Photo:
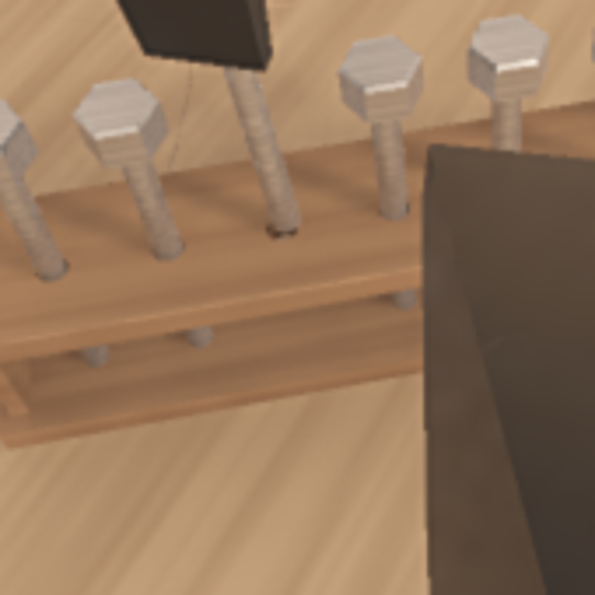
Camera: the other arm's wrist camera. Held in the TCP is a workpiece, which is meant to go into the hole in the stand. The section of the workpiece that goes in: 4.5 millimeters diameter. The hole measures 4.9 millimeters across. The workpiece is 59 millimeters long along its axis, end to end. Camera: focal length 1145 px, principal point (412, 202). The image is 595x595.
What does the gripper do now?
Swing the workpiece's upper end 3° right and 4° towards the camera, pivoting on its lower end. Shift the workpiece 1.0 mm left. Then slide it straight in.
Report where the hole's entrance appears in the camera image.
(282, 228)
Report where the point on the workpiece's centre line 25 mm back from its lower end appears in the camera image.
(251, 106)
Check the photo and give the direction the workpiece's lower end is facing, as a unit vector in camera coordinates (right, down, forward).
[0.12, 0.66, 0.75]
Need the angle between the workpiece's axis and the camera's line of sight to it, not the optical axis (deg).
42°
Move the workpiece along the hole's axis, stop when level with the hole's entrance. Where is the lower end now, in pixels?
(288, 227)
